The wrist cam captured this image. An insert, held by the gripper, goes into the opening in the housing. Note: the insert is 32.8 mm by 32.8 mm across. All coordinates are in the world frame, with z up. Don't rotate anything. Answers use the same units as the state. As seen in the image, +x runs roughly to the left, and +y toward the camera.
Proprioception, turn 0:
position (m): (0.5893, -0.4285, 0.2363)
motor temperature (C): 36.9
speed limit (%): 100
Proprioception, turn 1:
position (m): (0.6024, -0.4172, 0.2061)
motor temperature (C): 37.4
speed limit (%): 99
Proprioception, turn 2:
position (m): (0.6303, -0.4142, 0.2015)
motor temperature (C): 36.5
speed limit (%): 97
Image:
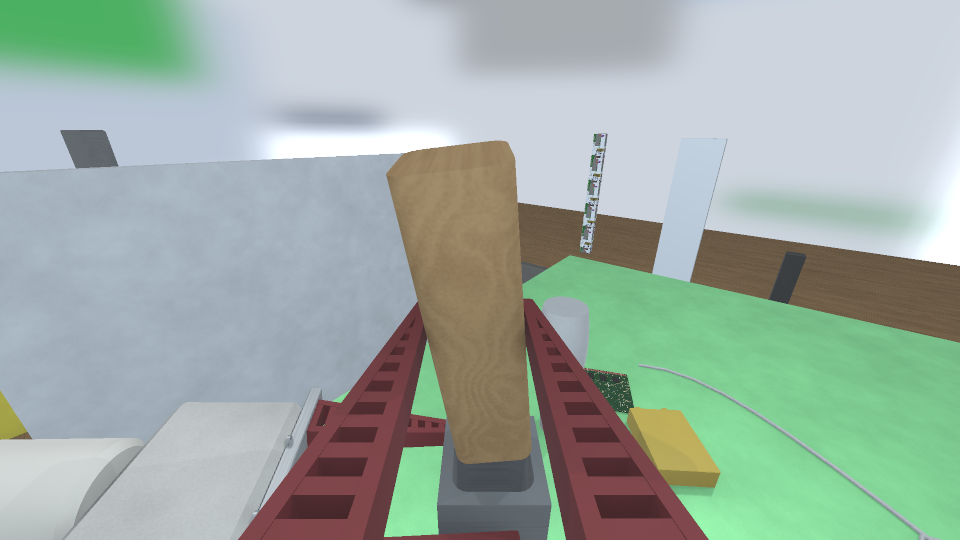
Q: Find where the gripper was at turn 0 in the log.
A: (0.5893, -0.4285, 0.2363)
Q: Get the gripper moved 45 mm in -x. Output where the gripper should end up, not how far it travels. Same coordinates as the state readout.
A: (0.5853, -0.4142, 0.2015)
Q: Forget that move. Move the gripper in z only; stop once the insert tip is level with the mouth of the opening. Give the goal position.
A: (0.6303, -0.4142, 0.1890)
